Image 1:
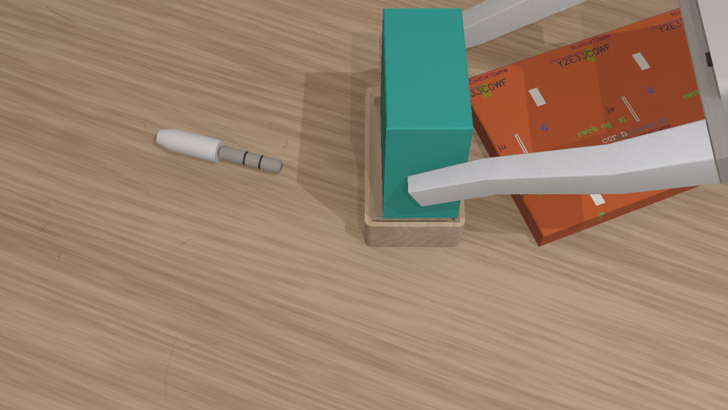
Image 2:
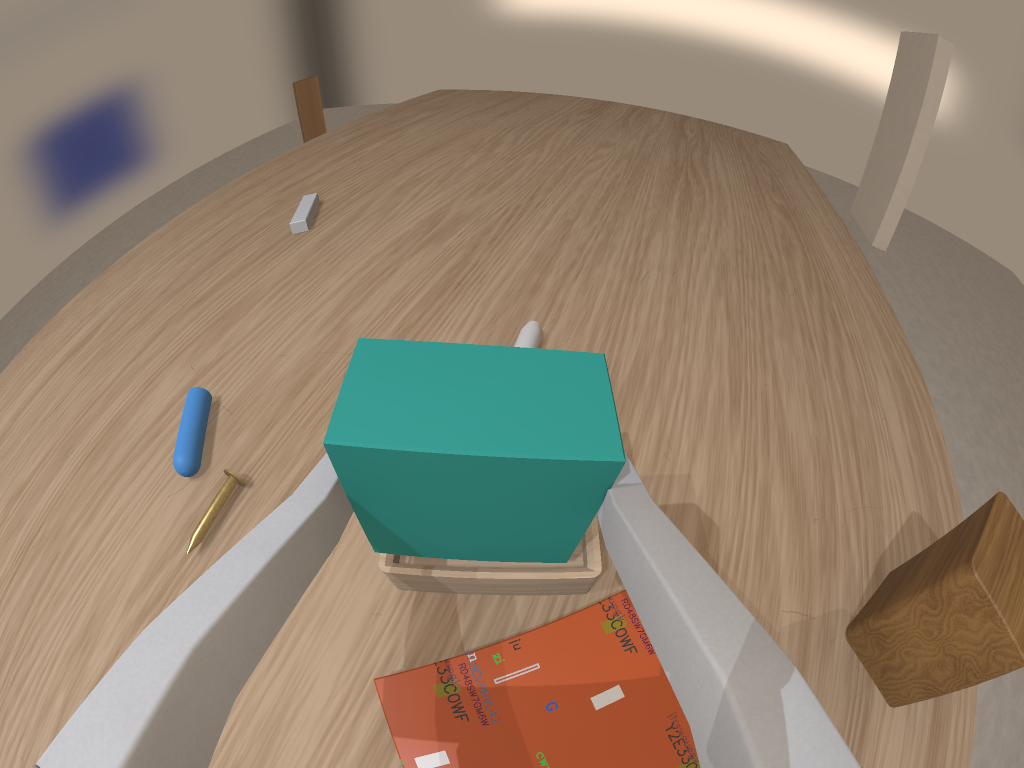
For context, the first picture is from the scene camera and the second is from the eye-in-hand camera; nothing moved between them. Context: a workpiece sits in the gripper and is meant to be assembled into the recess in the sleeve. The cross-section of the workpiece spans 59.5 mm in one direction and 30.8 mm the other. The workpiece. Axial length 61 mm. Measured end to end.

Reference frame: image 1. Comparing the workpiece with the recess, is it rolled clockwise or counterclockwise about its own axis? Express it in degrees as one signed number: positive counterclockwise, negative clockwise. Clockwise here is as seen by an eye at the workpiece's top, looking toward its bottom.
1
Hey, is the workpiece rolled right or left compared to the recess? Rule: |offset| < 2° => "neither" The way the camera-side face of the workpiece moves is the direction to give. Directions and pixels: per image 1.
neither
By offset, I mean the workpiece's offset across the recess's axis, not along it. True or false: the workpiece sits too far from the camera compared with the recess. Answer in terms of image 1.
False
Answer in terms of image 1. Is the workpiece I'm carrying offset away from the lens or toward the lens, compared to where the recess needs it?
It's offset toward the lens.
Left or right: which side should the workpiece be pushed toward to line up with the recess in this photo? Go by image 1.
left
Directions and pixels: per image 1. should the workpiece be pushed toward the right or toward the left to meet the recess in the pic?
toward the left
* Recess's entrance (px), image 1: [413, 153]
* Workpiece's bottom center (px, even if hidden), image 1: [417, 160]
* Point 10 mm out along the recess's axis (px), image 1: [414, 141]
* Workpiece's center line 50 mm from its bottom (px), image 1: [424, 83]
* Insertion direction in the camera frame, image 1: [-0.01, 0.46, 0.89]
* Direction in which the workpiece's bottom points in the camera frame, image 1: [0.00, 0.54, 0.84]
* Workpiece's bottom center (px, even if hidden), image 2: [472, 516]
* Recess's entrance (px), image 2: [490, 518]
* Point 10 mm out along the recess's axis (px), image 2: [489, 504]
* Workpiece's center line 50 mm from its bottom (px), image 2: [476, 423]
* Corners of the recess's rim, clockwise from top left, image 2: [405, 471], [581, 474], [588, 565], [391, 560]
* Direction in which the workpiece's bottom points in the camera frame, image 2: [-0.09, 0.68, 0.73]
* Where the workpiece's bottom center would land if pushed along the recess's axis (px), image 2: [473, 521]
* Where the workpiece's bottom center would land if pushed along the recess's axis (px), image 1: [416, 164]
